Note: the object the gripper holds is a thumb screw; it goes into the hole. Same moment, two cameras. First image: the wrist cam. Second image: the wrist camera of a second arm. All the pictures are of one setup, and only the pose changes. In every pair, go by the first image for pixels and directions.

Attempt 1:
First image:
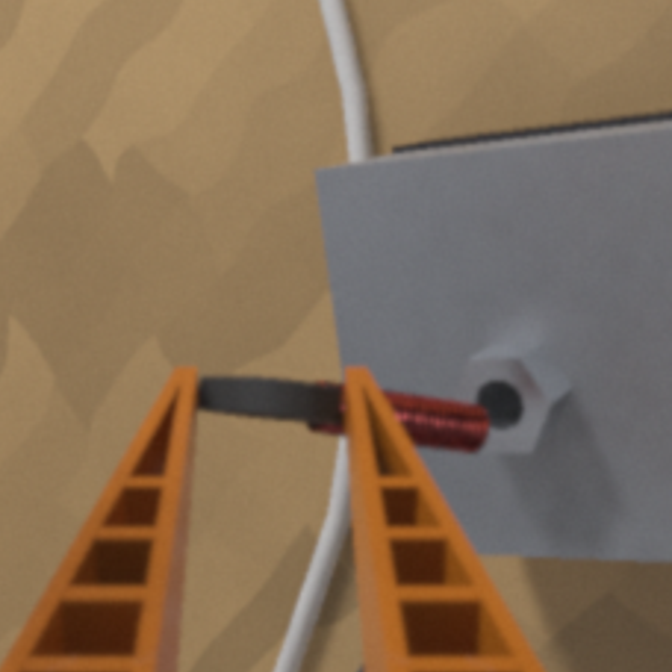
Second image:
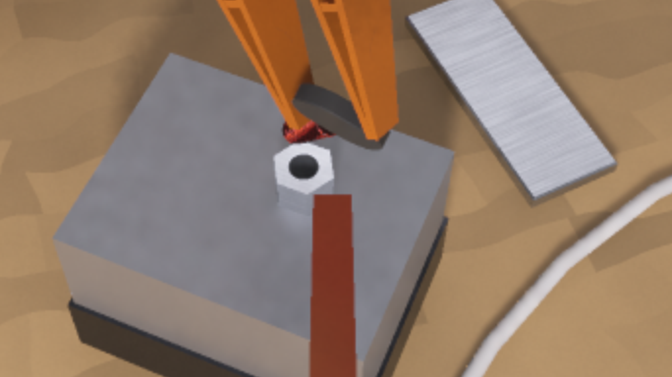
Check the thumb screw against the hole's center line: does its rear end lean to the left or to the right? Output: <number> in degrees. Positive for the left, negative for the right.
30
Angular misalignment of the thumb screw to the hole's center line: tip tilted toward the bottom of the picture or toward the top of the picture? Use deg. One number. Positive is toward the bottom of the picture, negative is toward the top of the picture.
15
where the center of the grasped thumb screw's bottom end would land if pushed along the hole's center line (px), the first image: [511, 403]

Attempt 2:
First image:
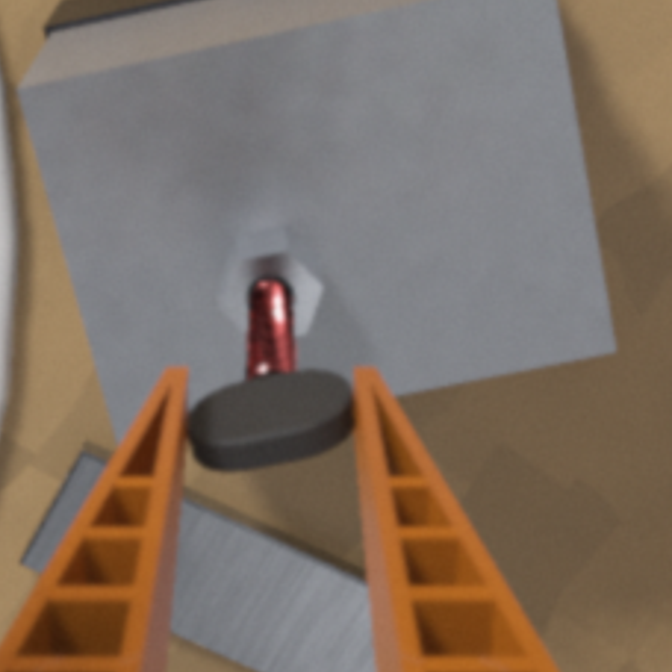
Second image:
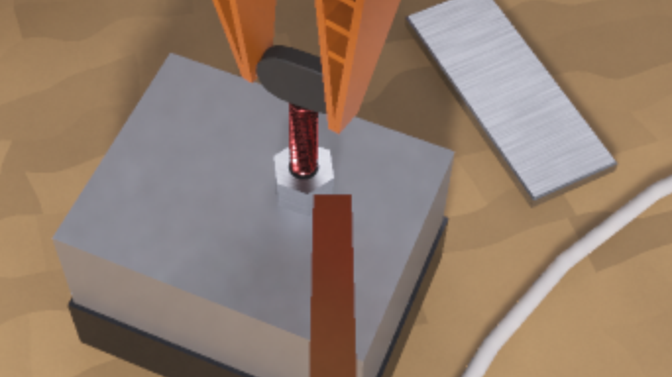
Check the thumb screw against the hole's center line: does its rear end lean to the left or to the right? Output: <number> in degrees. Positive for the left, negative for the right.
0
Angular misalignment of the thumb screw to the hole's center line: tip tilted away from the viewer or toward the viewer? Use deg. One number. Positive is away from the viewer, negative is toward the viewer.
0
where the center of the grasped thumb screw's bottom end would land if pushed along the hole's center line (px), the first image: [270, 298]
